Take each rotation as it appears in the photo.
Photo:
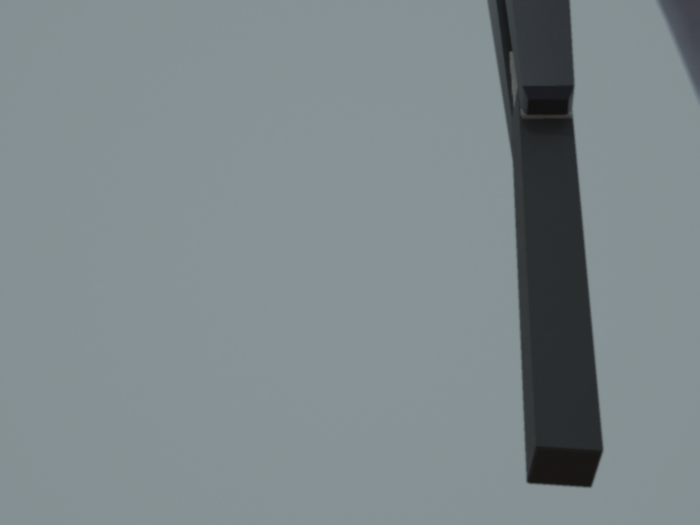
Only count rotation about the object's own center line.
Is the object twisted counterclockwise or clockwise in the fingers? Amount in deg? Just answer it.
Clockwise, 5°
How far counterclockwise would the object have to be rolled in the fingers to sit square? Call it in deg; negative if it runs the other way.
5
